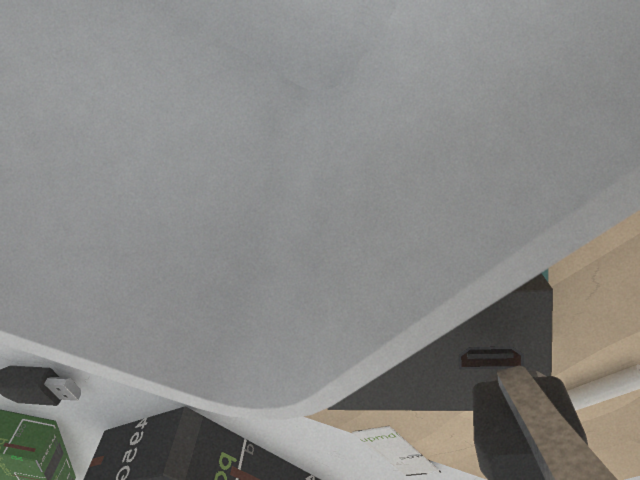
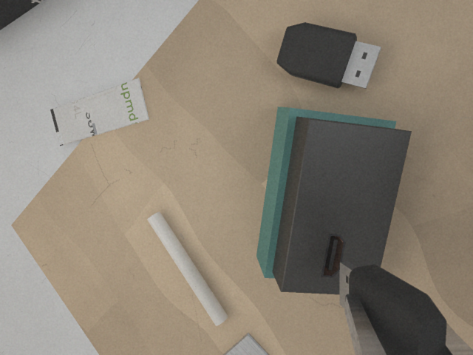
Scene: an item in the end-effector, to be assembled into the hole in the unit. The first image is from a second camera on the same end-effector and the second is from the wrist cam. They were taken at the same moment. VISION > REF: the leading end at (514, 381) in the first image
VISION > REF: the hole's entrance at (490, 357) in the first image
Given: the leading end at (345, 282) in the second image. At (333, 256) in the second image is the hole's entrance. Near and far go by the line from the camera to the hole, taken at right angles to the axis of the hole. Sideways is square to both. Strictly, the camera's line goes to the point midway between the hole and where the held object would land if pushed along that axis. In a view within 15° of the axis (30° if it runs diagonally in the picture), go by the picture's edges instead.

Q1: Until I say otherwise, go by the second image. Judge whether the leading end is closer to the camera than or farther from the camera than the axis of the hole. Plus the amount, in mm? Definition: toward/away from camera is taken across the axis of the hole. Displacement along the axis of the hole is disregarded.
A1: 2.8 mm farther
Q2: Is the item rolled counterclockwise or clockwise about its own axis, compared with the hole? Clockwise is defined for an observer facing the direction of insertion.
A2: counterclockwise
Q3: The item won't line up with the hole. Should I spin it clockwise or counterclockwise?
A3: Spin it 9° clockwise.
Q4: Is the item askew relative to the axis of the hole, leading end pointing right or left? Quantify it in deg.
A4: 10° left
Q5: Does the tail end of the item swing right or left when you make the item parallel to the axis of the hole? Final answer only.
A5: left
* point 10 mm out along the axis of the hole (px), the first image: (497, 380)
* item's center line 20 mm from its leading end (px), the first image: (525, 428)
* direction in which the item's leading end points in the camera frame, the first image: [0.29, -0.17, 0.94]
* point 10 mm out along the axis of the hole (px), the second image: (346, 270)
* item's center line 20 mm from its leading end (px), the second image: (389, 315)
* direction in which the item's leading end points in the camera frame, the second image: [-0.27, -0.14, 0.95]
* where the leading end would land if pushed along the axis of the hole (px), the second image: (332, 266)
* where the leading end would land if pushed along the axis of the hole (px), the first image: (506, 356)
